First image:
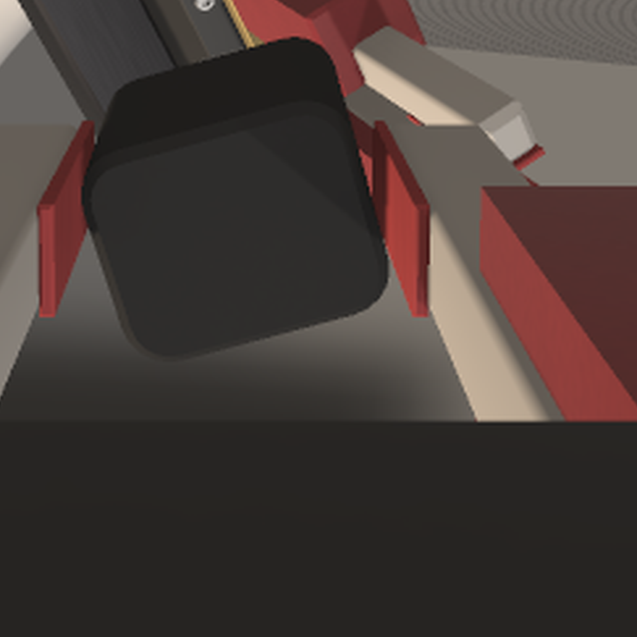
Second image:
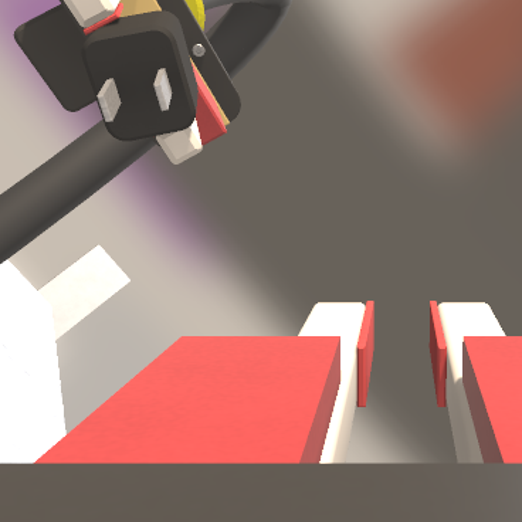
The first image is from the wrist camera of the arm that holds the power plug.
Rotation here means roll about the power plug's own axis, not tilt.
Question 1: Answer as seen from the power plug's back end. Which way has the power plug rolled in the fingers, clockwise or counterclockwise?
counterclockwise
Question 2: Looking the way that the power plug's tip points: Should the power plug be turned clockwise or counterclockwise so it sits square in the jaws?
clockwise
